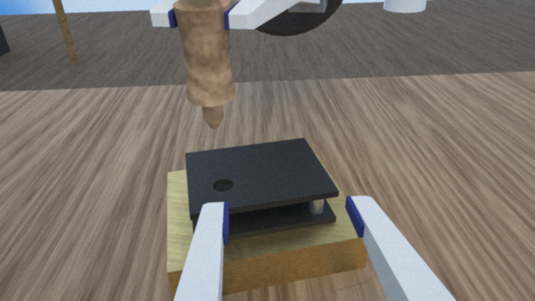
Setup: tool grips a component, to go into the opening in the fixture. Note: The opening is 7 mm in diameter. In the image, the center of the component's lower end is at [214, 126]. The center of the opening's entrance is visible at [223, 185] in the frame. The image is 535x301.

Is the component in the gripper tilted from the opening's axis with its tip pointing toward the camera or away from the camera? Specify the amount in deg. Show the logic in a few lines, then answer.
If it were straight, the component would be seen about 63° from end-on
It's seen about 58° from end-on
Its rear end leans 63 - 58 = 5° toward the camera, so its tip points away from the camera
Answer: away, 5 degrees
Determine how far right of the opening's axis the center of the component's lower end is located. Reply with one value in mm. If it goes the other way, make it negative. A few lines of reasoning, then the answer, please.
Tip at [214, 126], opening at [223, 185]
Gap along the axis ≈ 21.3 mm
Pushed straight in, it lands at [220, 181]
Its miss has a component of 2.4 px left
Scale that way ≈ 2.95 px/mm
Offset = 2.4 / 2.95 = 0.8 mm
Answer: -0.8
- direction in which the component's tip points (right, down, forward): [0.02, 0.81, 0.59]
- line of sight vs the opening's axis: 54 degrees
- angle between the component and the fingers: 93 degrees
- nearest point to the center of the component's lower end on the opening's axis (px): [217, 129]
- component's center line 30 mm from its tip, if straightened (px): [204, 28]
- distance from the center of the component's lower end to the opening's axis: 2.2 mm
